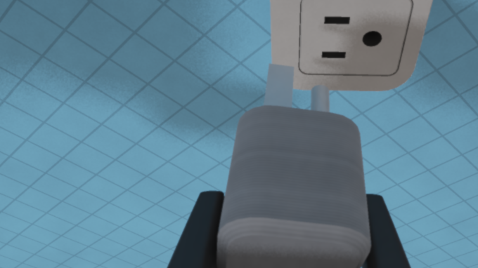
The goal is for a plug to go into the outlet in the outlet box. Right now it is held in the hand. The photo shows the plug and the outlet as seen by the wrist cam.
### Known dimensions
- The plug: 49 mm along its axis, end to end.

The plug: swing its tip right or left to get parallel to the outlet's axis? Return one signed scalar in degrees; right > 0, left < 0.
-1

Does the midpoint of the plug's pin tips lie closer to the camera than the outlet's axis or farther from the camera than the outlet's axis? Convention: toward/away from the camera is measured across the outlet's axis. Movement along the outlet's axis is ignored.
Closer

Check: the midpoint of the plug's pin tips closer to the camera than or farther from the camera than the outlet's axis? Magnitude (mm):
2.2 mm closer

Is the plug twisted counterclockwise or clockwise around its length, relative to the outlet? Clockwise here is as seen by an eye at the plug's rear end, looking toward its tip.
Clockwise

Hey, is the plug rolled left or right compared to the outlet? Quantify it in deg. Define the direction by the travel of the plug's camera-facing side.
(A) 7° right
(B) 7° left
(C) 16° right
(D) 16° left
A

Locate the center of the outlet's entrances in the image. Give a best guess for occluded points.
x=352, y=38

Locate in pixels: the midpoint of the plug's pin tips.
x=297, y=87

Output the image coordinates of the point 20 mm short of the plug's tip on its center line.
x=295, y=146

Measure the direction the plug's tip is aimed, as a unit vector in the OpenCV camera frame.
[0.04, -0.68, 0.73]

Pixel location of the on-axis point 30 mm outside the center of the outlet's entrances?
x=362, y=109

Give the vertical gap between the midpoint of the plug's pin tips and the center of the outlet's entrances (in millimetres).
22.4
